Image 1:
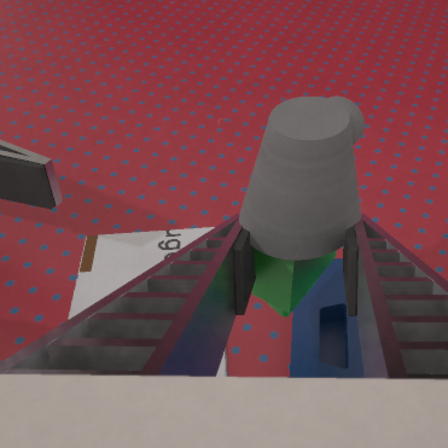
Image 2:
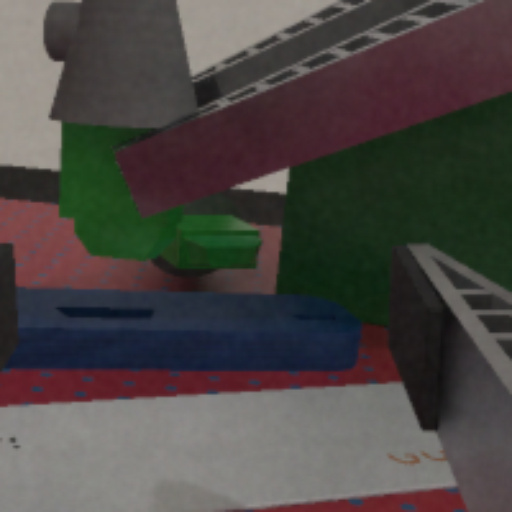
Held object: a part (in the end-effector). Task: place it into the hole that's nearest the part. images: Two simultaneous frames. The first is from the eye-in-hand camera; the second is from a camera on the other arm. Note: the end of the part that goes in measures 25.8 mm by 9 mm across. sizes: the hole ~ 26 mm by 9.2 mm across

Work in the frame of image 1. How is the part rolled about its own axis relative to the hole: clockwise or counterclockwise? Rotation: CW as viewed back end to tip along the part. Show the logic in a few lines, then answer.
Across its tip, its midline runs from (285, 291) to (301, 299)
Matched to the hole, that would run from (284, 295) to (303, 296)
So it's rolled about 29° clockwise
So: clockwise
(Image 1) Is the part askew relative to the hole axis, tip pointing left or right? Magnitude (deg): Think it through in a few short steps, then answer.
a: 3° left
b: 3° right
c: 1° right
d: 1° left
Tip at (293, 295)
50 mm back along its center line: (306, 159)
If it were straight, that would be at (296, 162)
The difference has a component of 8.9 px right
At about 4.04 px/mm, that's 8.9 / 4.04 = 2.2 mm
Its back end leans asin(2.2 / 50) = 3° that way, so its tip points left
So: a
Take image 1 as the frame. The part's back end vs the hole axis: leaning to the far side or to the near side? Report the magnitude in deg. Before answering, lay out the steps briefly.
Tip at (293, 295)
50 mm back along its center line: (306, 159)
If it were straight, that would be at (296, 162)
The difference has a component of 4.0 px to the far side
At about 2.41 px/mm, that's 4.0 / 2.41 = 1.7 mm
Its back end leans asin(1.7 / 50) = 2° that way, so its tip points to the near side
So: far side, 2°
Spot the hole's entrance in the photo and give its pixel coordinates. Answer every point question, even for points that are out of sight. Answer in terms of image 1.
(333, 334)
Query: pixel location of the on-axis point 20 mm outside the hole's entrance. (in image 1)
(337, 293)
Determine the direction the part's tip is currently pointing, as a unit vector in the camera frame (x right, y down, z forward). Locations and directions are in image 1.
[-0.08, 0.77, 0.64]
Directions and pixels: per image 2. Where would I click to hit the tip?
(120, 256)
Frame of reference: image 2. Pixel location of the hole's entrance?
(107, 312)
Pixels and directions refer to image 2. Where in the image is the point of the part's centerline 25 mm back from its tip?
(124, 152)
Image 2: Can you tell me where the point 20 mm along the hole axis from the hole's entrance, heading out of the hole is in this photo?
(112, 237)
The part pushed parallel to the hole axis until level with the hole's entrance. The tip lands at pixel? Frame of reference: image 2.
(114, 328)
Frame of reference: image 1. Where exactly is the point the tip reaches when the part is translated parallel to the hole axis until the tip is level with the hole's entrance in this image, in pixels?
(293, 332)
